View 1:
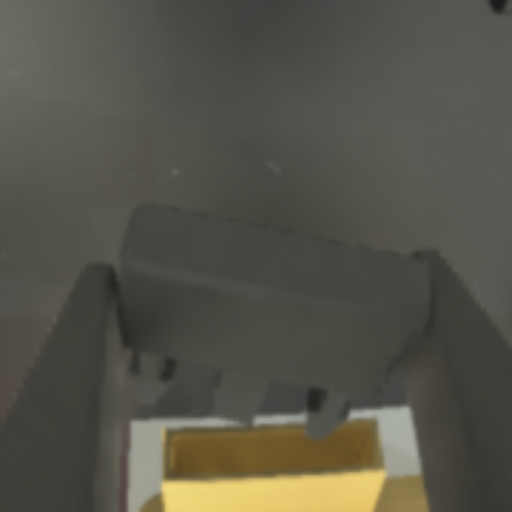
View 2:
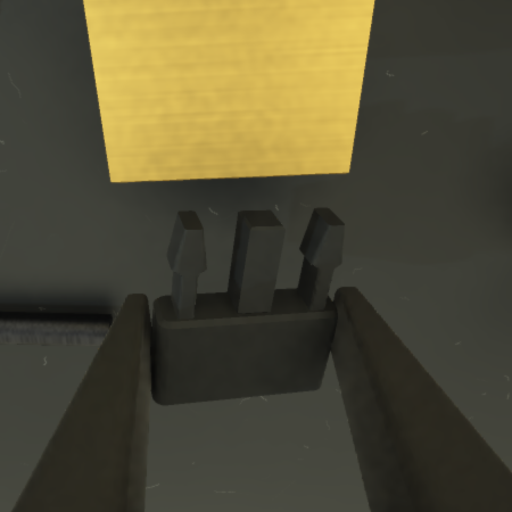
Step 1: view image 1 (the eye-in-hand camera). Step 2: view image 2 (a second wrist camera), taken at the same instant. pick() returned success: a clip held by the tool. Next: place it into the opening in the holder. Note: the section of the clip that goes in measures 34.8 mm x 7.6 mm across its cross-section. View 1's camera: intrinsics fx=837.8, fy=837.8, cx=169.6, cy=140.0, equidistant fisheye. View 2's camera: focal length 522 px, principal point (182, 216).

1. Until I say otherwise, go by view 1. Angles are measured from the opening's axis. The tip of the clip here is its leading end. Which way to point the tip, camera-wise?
Toward the camera.

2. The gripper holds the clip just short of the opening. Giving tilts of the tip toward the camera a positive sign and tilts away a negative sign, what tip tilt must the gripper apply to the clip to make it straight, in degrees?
+7.3°

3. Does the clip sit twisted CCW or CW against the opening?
It sits twisted 11.8° CW.

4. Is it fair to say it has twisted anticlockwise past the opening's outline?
No

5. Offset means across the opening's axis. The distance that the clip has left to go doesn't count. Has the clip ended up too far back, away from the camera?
Yes

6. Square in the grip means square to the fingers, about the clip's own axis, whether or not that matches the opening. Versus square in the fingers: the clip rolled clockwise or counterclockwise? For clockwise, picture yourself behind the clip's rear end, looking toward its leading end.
Clockwise

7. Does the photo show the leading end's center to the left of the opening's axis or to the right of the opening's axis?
Left

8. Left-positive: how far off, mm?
6.9 mm

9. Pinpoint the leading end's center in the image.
(234, 401)

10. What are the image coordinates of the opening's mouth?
(272, 450)

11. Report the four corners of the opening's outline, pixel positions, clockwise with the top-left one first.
(171, 434), (369, 424), (375, 463), (171, 474)

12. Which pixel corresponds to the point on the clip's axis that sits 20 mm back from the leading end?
(253, 345)

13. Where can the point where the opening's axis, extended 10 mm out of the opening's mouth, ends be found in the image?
(275, 421)

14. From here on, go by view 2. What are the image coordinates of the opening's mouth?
(226, 162)

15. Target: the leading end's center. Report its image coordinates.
(261, 218)

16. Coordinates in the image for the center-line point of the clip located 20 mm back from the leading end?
(247, 304)

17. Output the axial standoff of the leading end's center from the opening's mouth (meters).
0.0135

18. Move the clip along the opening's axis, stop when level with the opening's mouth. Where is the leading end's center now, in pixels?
(264, 154)

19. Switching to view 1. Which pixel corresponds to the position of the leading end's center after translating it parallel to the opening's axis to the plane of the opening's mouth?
(234, 441)

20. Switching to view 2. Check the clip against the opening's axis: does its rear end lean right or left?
Left

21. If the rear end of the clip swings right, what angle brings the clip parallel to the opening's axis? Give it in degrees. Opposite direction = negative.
6.3
